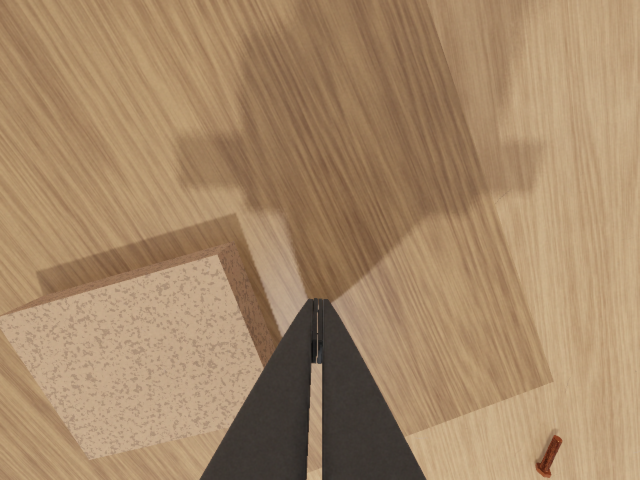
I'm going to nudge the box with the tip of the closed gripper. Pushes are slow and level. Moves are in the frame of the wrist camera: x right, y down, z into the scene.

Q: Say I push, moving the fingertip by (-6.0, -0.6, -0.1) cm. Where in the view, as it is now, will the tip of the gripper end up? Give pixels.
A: (187, 295)

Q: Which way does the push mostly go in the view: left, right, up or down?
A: left

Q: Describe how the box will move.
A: It slides, and turns counterclockwise by about 20° (seen from above).
